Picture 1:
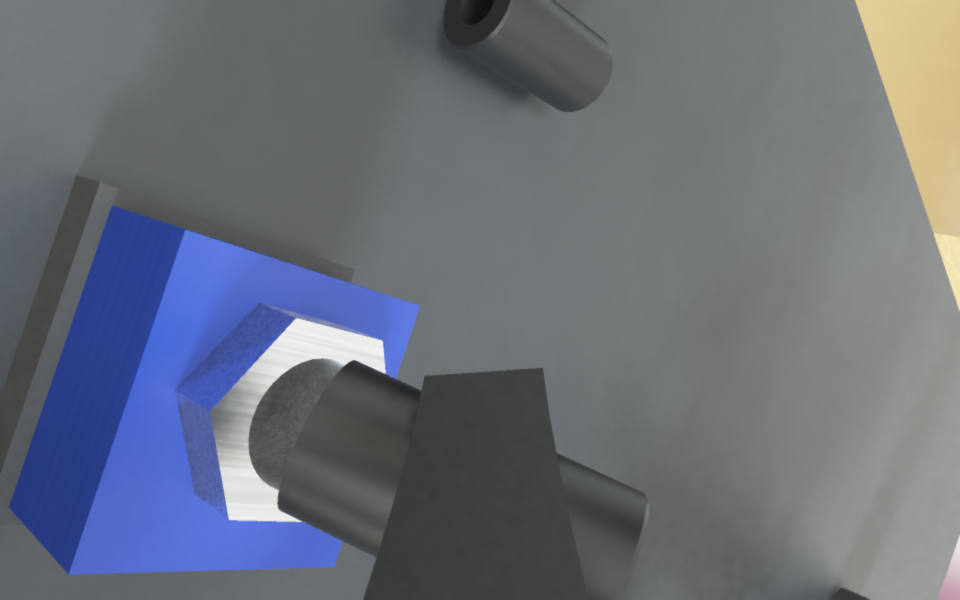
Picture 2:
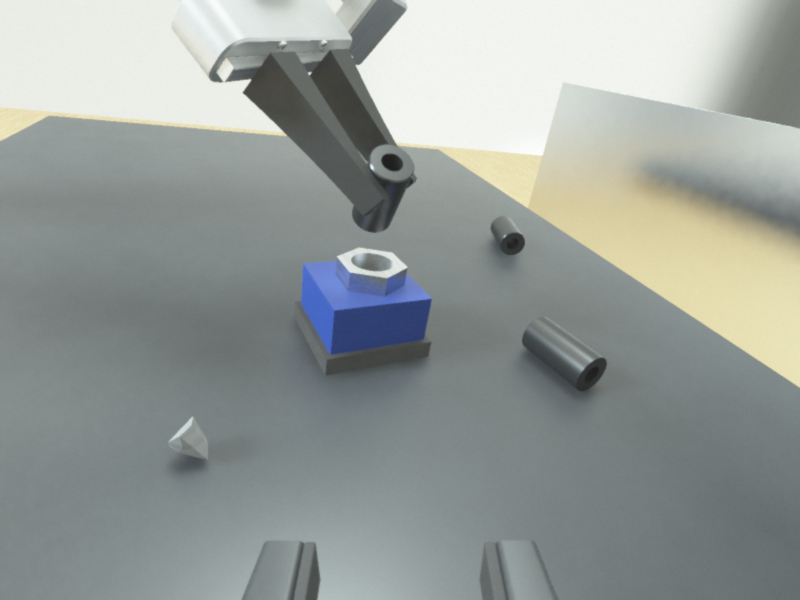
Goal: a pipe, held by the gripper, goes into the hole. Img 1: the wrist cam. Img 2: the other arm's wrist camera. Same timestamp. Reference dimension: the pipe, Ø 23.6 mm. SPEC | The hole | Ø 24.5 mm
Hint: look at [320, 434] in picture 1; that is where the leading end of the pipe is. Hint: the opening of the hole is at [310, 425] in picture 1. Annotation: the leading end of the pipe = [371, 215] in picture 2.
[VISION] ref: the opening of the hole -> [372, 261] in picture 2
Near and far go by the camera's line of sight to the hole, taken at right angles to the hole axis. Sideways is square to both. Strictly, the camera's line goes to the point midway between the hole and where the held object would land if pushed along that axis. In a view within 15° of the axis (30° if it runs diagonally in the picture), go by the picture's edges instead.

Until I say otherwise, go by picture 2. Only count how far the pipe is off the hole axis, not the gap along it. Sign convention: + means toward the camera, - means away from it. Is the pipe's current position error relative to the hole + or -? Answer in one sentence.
The error is -.
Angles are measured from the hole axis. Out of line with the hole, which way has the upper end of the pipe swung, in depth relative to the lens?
Toward the lens
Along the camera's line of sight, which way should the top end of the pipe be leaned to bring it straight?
Away from the camera
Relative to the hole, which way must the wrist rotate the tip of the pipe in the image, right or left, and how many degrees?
Right, 9 degrees
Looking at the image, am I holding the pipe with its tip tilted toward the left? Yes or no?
Yes
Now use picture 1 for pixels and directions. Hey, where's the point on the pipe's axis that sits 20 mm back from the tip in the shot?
[446, 494]
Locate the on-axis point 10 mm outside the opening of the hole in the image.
[344, 444]
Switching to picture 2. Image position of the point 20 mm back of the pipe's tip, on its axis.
[379, 194]
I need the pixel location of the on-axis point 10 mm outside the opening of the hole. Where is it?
[374, 245]
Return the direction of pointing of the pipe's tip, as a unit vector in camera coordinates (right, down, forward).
[-0.27, 0.42, 0.87]
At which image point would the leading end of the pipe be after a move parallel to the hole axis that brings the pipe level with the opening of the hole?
[367, 250]
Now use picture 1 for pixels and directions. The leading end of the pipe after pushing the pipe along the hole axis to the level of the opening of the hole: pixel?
[240, 390]
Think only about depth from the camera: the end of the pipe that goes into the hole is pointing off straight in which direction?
Toward the camera
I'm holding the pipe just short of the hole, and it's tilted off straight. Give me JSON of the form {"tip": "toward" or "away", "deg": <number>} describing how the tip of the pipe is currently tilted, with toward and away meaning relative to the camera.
{"tip": "toward", "deg": 35}
